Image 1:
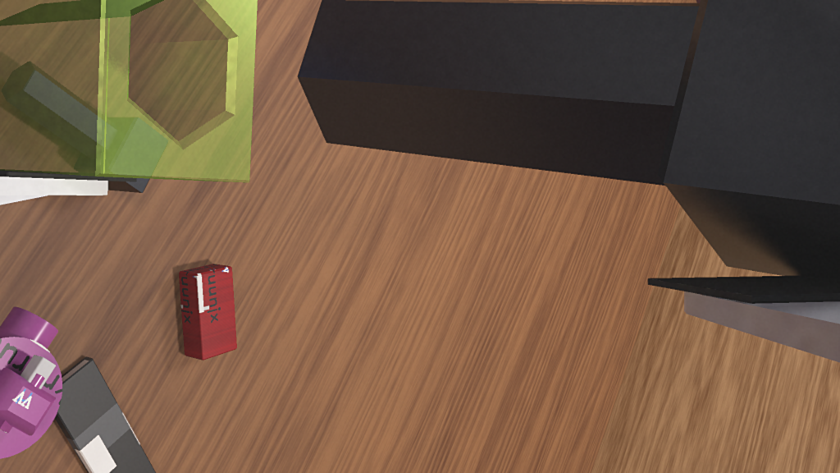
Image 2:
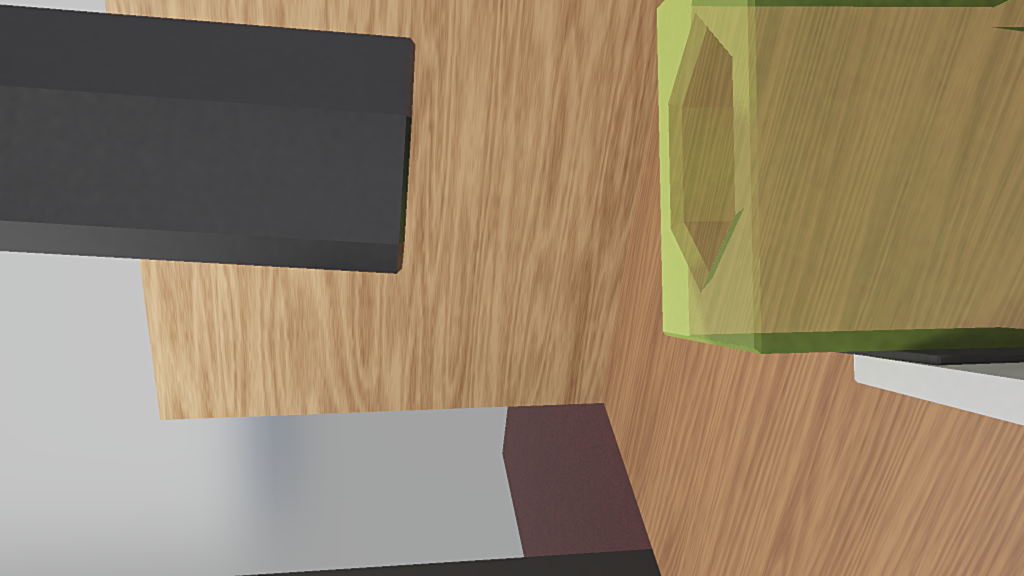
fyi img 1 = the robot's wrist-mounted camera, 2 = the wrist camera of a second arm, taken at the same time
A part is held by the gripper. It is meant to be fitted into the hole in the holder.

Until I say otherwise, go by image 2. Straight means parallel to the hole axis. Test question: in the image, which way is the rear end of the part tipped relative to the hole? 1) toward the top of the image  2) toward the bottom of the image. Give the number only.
1
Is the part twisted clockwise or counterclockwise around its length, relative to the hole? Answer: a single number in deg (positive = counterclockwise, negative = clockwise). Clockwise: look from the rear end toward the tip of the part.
-17
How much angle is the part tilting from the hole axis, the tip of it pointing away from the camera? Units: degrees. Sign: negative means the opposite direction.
1
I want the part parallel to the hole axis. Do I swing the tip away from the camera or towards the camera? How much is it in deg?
Towards, 1 degree
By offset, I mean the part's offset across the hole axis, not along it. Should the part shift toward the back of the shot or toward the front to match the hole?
Toward the front
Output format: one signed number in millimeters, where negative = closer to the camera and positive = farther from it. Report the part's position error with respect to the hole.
5.0
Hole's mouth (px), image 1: x=186, y=66
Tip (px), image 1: x=346, y=69
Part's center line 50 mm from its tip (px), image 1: x=742, y=96
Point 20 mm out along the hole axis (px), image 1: x=299, y=62
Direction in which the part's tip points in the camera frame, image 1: [-0.84, -0.15, 0.53]
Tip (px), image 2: x=408, y=159
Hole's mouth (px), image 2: x=698, y=152
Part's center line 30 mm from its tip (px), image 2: x=42, y=134
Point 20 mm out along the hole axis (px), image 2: x=455, y=154
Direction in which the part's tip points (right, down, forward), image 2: [0.99, 0.06, 0.11]
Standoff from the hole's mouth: 0.0238 m
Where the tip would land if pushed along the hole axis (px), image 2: x=682, y=157
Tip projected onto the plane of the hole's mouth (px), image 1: x=212, y=72
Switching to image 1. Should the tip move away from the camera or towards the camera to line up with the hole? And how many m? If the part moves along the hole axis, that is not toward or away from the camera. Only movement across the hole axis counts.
Towards, 0.0049 m
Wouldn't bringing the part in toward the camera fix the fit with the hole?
Yes
